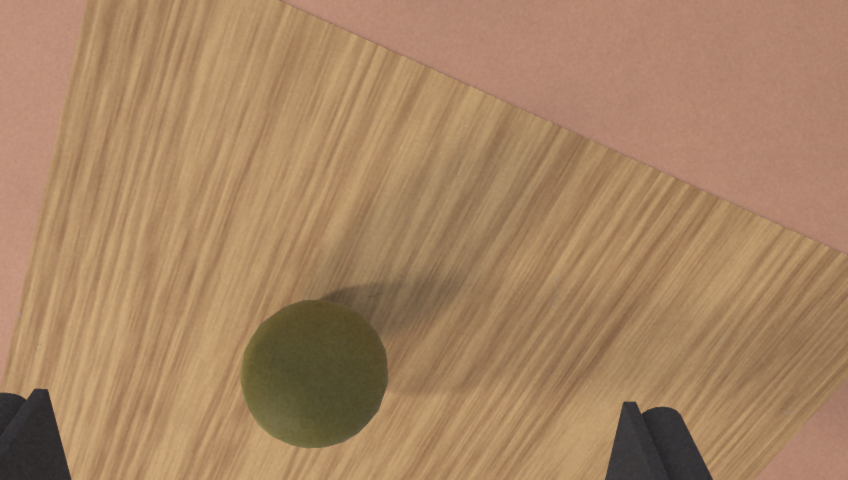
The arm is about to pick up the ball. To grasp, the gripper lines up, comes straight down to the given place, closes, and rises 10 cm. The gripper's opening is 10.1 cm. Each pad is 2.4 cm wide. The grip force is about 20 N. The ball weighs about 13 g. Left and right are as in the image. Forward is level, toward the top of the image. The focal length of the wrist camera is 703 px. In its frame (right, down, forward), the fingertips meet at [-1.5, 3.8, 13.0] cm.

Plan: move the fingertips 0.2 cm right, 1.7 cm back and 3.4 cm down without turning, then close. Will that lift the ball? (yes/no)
yes

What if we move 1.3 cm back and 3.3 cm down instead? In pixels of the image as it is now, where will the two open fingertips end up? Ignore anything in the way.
[138, 377] and [567, 387]

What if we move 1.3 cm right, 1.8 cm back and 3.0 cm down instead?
[195, 404] and [625, 413]

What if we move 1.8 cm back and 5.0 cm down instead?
[163, 351] and [553, 360]

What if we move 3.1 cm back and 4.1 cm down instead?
[161, 413] and [555, 421]

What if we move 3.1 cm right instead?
[233, 435] and [773, 446]
